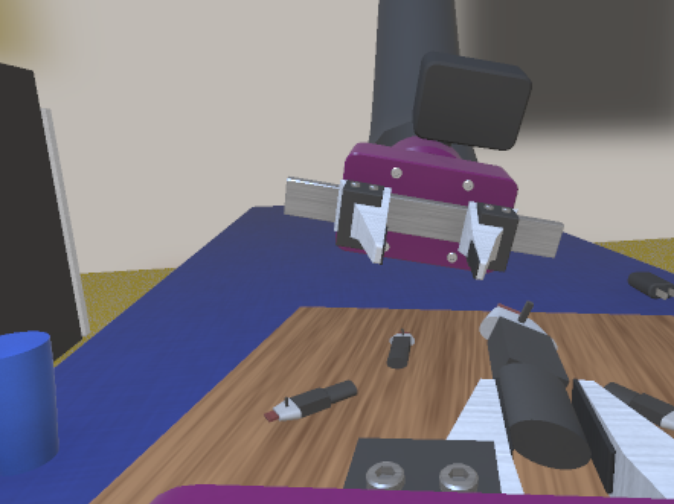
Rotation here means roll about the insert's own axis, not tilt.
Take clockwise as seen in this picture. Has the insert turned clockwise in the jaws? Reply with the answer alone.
yes

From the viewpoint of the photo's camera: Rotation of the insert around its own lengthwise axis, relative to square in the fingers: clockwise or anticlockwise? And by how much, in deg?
clockwise, 23.3°
